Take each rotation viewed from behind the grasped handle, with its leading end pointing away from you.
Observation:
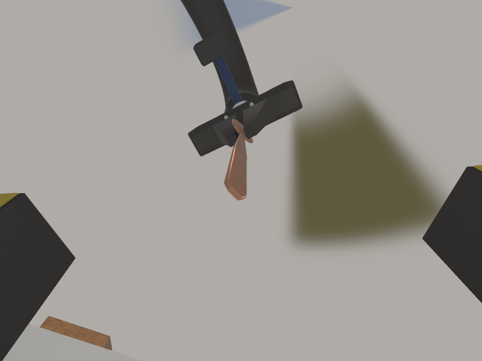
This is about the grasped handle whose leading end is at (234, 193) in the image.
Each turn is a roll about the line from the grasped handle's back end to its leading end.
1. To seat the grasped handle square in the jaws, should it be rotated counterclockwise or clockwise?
counterclockwise
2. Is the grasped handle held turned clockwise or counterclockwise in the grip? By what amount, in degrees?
clockwise, 17°
